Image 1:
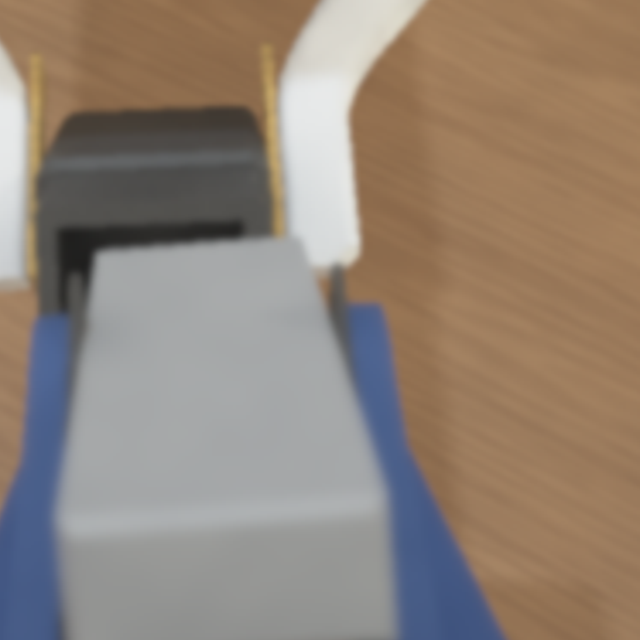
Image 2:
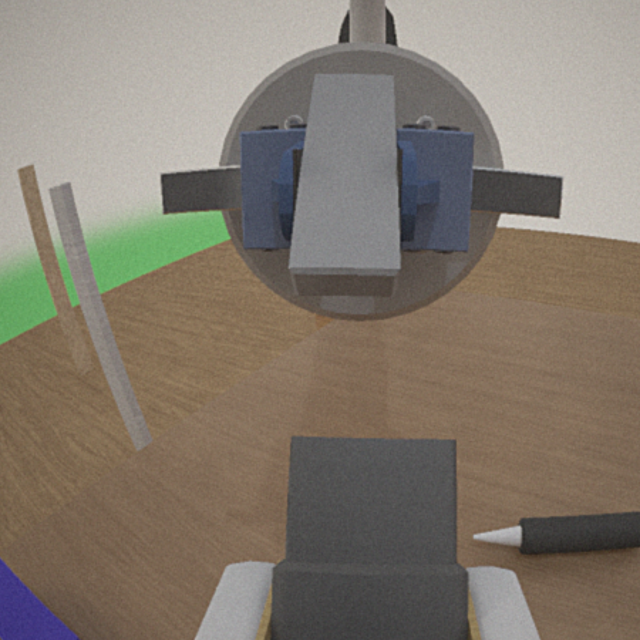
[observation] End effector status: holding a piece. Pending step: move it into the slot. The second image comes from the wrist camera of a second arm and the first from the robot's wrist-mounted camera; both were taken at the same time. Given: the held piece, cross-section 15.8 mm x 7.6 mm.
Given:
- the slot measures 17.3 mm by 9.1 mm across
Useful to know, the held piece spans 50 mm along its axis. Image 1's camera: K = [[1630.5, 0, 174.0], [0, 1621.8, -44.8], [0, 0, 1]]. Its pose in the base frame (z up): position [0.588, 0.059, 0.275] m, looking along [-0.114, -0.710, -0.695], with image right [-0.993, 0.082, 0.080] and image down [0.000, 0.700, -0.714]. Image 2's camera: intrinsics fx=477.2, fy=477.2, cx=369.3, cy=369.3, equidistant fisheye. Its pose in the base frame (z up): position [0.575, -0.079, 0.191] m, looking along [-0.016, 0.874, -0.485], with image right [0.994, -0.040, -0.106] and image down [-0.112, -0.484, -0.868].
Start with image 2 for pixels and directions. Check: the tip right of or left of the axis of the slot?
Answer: Left
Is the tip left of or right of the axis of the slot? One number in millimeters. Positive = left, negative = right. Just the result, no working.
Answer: +5
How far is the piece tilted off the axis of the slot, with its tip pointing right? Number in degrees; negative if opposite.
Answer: +1
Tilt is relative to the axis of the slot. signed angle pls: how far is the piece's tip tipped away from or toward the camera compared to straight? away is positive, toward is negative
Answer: -2°
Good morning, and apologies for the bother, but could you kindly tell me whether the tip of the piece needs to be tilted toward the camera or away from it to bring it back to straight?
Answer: Away
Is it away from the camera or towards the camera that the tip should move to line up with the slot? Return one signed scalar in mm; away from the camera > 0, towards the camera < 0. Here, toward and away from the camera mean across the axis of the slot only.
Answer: +4
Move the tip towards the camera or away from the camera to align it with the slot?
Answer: Away
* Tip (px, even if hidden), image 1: (202, 289)
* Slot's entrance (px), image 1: (151, 272)
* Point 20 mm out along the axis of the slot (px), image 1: (145, 334)
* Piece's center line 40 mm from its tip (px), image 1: (220, 502)
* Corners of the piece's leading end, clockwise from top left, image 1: (107, 257), (292, 243), (297, 320), (114, 334)
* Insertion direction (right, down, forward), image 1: [0.01, -0.05, 1.00]
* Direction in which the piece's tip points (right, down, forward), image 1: [-0.01, -0.08, 1.00]
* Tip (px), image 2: (344, 285)
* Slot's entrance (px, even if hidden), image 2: (373, 447)
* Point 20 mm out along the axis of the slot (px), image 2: (376, 316)
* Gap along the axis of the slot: 23 mm
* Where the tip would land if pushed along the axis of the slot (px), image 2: (337, 440)
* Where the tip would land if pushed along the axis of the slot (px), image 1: (200, 225)
